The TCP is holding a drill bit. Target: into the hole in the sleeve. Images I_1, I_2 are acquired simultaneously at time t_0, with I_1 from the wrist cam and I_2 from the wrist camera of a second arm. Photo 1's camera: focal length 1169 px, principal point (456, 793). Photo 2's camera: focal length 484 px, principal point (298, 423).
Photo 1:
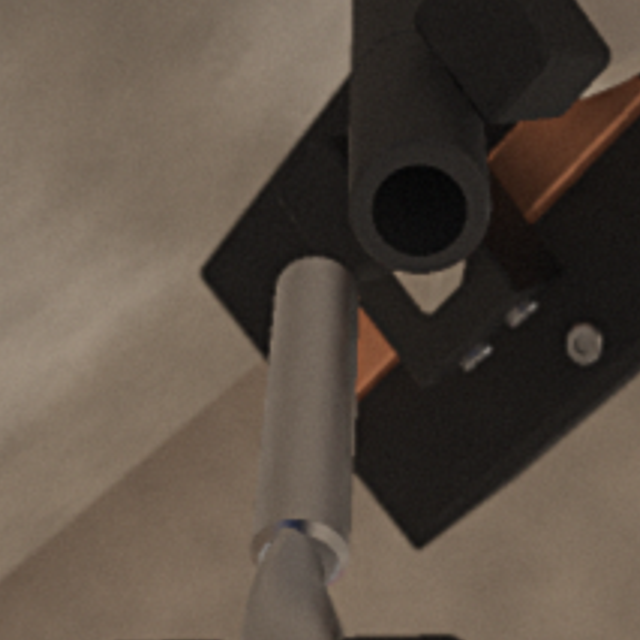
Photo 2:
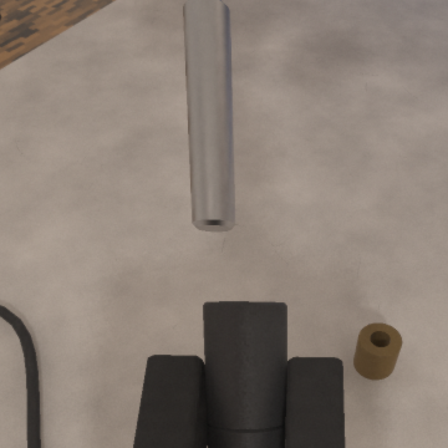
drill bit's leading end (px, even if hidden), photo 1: (318, 290)
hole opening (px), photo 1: (419, 212)
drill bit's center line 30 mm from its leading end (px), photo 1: (298, 584)
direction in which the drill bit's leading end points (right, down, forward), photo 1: [-0.02, -0.84, 0.54]
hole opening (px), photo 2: (245, 302)
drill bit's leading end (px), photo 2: (214, 228)
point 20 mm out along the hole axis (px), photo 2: (242, 143)
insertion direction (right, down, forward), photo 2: [-0.01, 0.98, 0.21]
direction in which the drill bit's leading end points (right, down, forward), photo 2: [0.00, 0.98, 0.20]
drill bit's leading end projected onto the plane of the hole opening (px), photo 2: (216, 303)
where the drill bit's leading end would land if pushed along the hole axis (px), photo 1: (321, 210)
